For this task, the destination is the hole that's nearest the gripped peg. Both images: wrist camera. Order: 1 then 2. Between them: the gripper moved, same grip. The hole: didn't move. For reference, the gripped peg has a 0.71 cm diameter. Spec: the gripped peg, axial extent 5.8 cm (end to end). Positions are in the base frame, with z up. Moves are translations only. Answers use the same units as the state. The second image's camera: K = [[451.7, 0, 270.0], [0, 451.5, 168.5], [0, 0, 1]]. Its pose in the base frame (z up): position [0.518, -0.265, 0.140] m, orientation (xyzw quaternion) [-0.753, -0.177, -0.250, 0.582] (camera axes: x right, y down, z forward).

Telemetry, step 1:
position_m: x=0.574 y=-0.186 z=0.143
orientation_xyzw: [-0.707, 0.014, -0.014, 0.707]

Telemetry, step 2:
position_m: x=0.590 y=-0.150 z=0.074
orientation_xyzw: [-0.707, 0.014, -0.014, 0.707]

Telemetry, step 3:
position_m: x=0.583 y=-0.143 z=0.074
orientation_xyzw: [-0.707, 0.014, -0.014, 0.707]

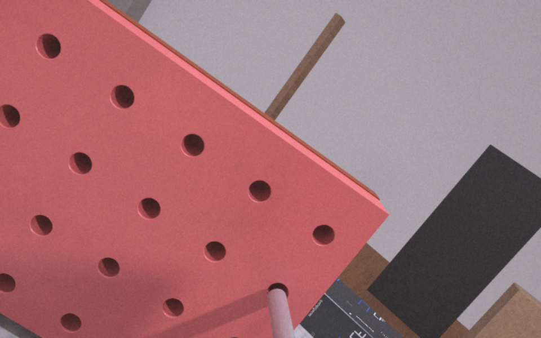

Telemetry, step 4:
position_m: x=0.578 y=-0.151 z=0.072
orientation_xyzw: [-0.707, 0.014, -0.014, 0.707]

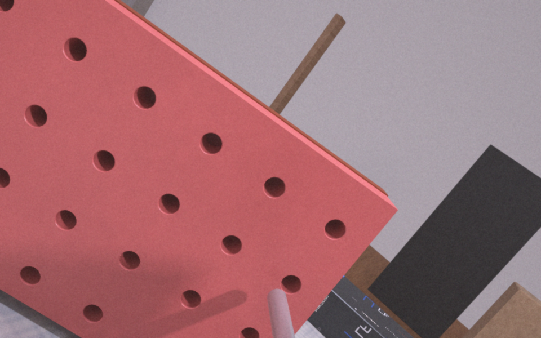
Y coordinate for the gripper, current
-0.151 m
